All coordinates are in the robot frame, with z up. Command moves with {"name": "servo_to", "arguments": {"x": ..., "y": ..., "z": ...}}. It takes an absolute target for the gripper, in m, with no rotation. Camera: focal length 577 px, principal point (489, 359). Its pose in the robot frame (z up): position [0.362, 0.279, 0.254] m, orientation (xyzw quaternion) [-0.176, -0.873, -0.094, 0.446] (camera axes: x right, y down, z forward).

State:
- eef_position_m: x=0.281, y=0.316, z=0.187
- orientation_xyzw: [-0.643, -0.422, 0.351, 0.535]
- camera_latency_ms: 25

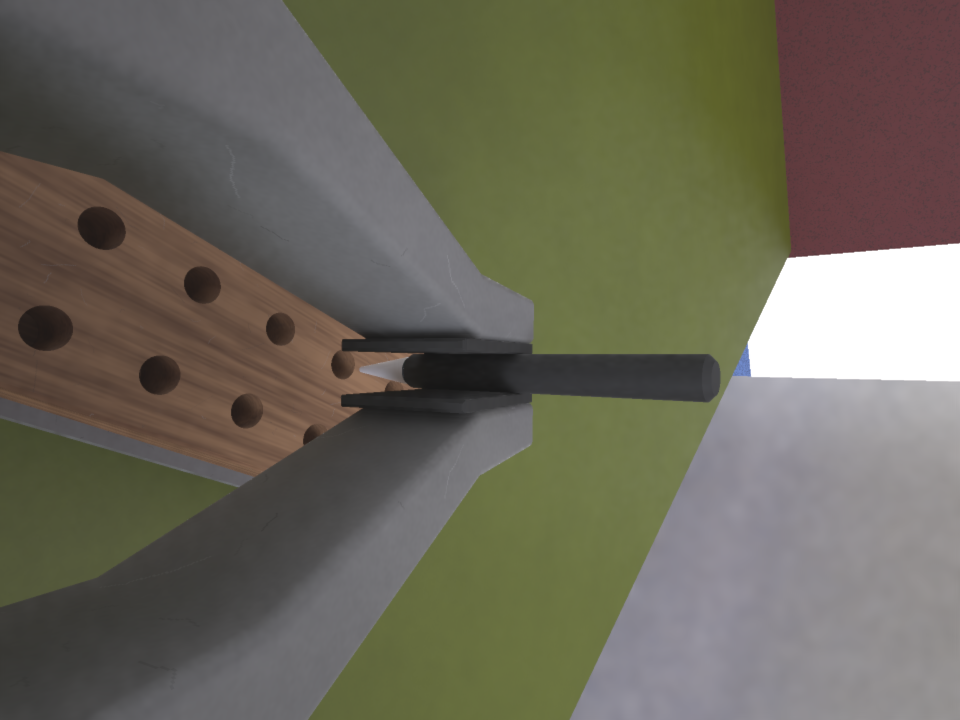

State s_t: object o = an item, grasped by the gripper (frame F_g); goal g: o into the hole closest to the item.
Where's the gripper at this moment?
x=0.281, y=0.316, z=0.187
